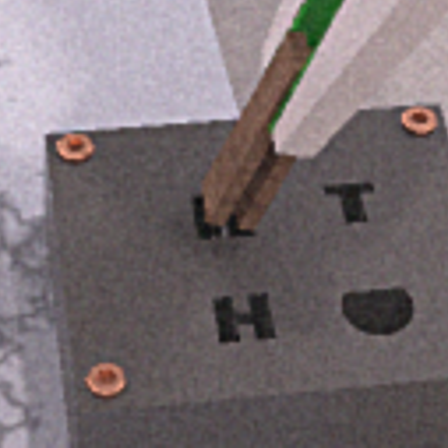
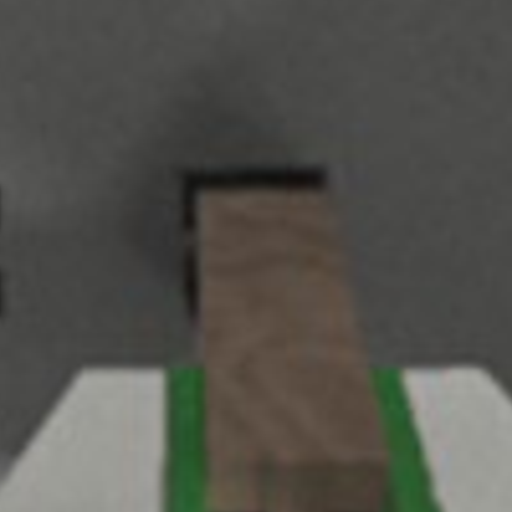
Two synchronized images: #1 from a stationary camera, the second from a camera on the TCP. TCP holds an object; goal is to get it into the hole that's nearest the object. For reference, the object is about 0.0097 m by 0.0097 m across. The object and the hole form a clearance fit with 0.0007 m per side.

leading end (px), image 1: (228, 206)
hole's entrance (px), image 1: (223, 213)
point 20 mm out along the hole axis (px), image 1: (229, 140)
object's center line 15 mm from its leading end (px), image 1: (257, 155)
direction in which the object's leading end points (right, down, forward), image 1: [-0.37, 0.76, 0.53]
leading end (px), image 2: (260, 251)
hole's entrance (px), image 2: (257, 240)
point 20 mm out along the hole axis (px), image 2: (284, 253)
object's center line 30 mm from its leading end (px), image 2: (281, 428)
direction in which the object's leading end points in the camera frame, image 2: [-0.01, -0.20, 0.98]
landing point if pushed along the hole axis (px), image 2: (258, 250)
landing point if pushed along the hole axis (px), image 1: (227, 213)

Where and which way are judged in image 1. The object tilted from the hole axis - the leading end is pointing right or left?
left
